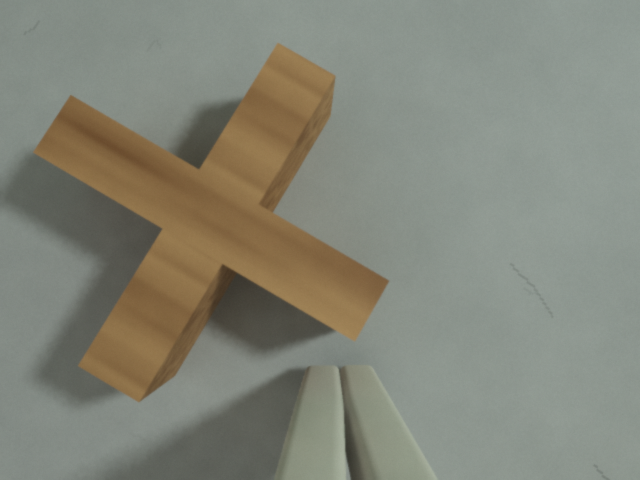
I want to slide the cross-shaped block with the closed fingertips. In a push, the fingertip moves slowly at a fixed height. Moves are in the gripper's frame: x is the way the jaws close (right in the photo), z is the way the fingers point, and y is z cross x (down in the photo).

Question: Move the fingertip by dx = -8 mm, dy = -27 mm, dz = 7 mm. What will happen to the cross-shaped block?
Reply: It slides, and turns counterclockwise by about 20° (seen from above).
